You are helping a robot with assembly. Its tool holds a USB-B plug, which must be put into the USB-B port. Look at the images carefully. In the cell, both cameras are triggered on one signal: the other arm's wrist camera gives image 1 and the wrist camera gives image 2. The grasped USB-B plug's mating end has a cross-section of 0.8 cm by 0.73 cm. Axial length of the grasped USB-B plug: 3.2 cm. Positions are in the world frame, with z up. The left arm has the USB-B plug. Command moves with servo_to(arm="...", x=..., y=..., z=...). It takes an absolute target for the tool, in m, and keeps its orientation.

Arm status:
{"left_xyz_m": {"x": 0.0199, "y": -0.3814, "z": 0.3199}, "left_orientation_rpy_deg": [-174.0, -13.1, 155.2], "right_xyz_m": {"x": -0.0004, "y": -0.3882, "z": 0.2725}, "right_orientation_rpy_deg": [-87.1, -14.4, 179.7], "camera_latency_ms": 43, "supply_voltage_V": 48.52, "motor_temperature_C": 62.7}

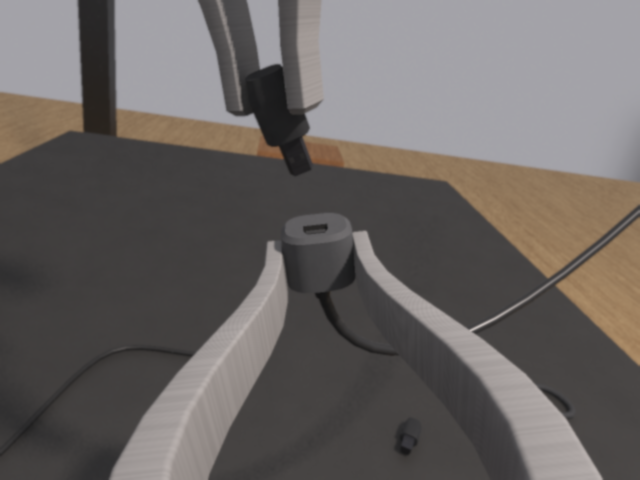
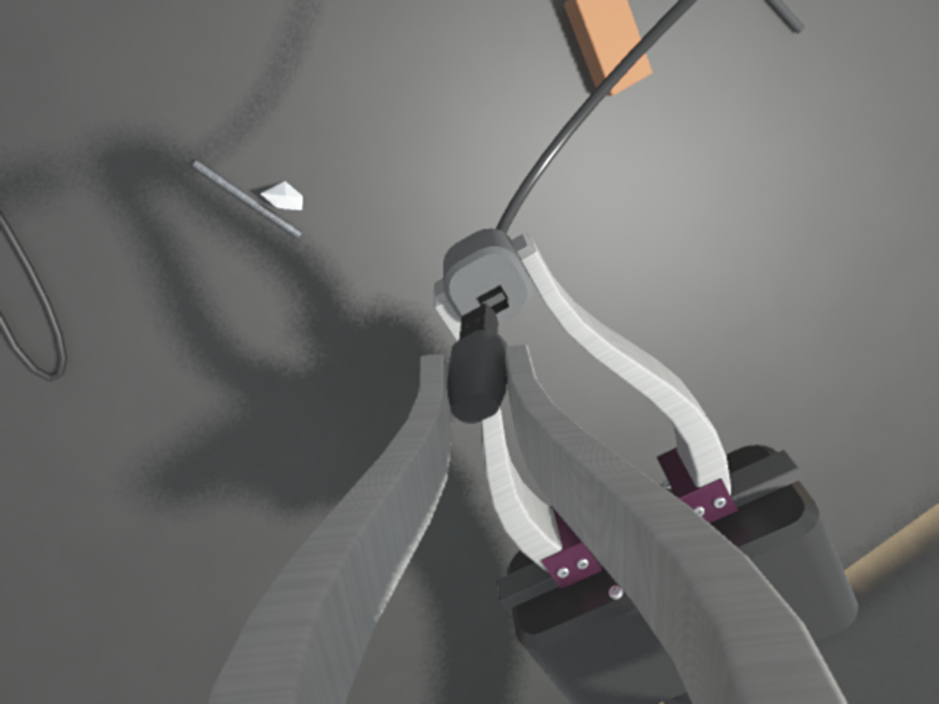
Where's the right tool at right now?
{"x": -0.0004, "y": -0.3882, "z": 0.2725}
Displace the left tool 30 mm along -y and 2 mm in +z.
servo_to(arm="left", x=0.0199, y=-0.4114, z=0.3219)
